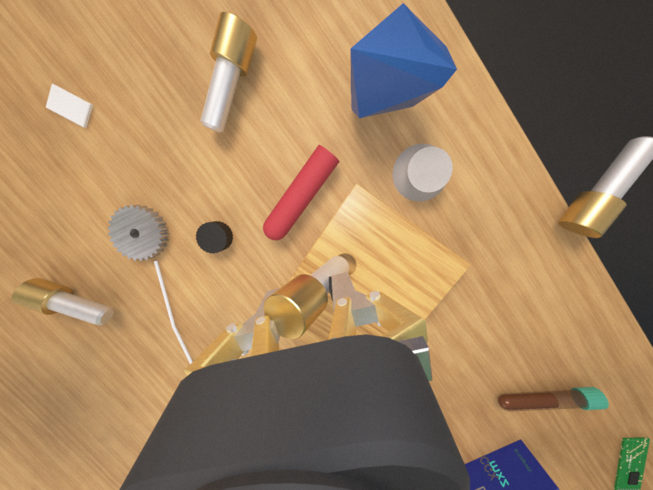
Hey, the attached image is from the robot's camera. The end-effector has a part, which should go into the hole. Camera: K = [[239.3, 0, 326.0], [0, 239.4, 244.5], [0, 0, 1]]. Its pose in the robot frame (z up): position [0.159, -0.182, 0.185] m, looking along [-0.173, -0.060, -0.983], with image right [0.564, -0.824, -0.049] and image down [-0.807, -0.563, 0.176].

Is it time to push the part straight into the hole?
No. Swing the part's back end 24 deg to the right and 9 deg toward the top of the picture, pivoting on its tip. Shift the part 3.6 mm to the right and 1.7 mm toward the bottom of the picture. Then guide it straight in.
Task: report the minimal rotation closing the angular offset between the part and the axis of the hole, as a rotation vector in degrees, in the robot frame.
[15, 21, 0]
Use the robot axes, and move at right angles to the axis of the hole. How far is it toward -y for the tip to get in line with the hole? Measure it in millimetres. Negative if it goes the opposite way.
3.9
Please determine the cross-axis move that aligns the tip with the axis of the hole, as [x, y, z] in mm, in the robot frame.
[0.6, -3.9, 0.0]
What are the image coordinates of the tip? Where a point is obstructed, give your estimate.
[340, 265]
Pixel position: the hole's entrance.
[344, 265]
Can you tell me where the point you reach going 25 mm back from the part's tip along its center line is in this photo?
[323, 280]
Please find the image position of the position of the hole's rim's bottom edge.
[344, 276]
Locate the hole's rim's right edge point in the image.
[356, 265]
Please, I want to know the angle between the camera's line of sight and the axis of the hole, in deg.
15
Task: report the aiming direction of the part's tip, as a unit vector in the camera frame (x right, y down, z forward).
[0.45, -0.30, 0.84]
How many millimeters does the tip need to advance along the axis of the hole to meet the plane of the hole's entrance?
Hard to tell from this far: probably 0 to 18 mm. A closer look would settle it.
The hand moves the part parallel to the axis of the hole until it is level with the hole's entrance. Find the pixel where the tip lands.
[340, 262]
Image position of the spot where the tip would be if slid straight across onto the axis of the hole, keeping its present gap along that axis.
[345, 267]
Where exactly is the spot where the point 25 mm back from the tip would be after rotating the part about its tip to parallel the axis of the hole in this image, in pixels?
[340, 276]
